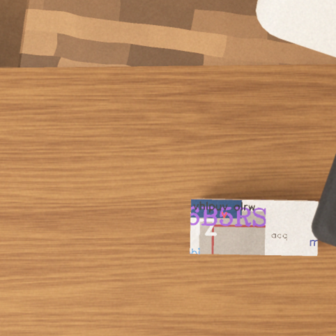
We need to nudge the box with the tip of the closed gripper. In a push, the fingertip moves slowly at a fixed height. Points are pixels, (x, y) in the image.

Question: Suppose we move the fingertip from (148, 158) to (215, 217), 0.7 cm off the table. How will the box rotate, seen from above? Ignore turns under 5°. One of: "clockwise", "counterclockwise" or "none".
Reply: counterclockwise
